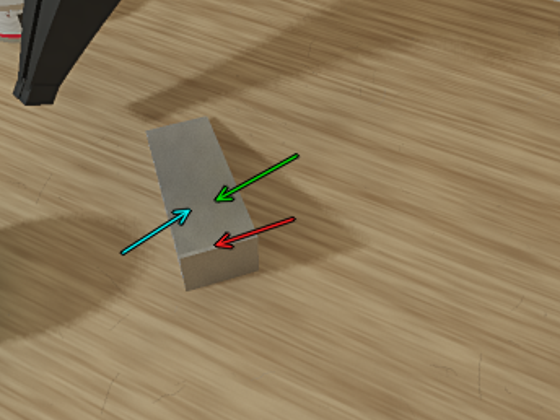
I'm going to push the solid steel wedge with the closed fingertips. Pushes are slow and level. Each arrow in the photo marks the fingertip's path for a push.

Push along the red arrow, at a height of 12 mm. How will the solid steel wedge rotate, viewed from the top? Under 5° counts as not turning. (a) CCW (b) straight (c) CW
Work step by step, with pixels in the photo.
The push goes from (293, 219) to (217, 244).
In the photo, it goes mostly left.
The center of mass is at (202, 207).
The push's line passes below the center of mass.
Pushing left, below the center of mass, turns it clockwise.
Answer: c
